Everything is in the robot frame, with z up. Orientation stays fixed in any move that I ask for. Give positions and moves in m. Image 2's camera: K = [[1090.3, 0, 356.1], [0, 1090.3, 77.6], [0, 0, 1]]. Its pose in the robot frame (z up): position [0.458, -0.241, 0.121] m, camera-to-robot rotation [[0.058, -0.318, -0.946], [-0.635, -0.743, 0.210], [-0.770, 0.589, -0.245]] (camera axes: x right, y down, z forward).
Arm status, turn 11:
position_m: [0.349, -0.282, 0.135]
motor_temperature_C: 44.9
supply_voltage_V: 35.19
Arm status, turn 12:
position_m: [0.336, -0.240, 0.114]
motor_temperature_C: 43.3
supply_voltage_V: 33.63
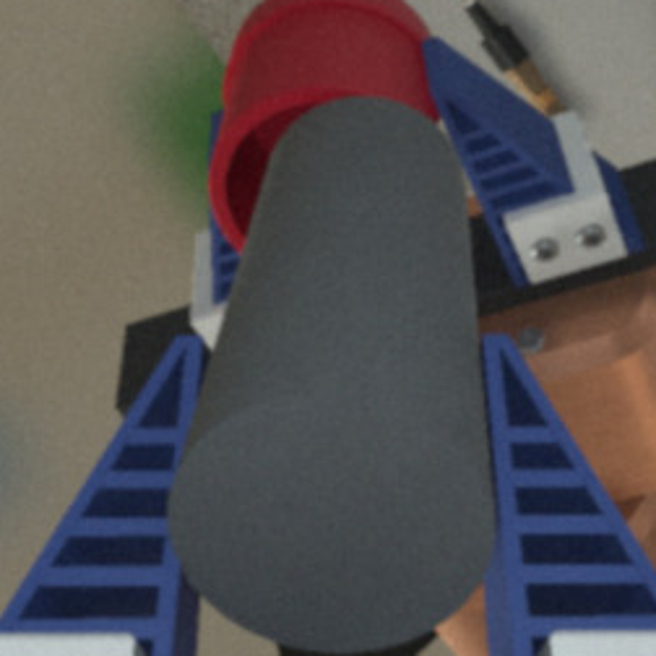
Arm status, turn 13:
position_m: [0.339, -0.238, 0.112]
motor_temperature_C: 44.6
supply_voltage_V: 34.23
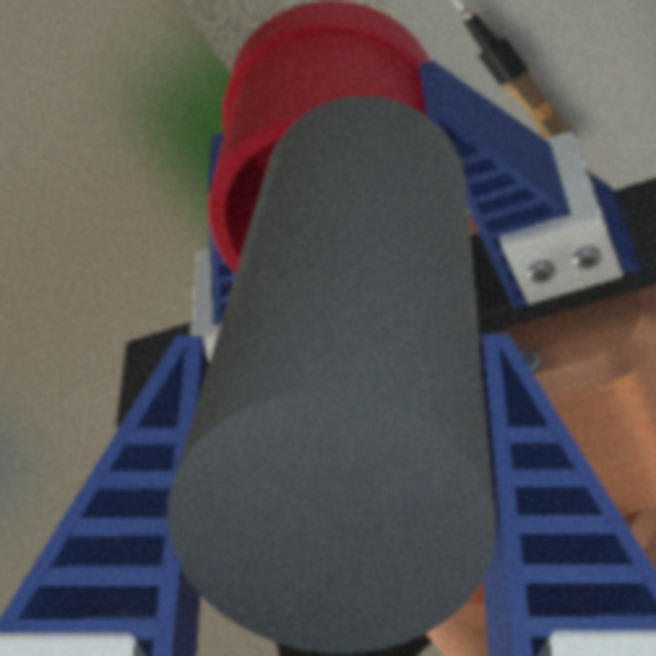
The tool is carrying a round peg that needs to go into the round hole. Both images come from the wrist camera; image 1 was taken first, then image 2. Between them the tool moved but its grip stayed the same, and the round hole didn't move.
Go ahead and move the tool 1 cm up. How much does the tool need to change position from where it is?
[0.000, 0.000, 0.010]
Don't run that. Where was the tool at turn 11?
[0.349, -0.282, 0.135]
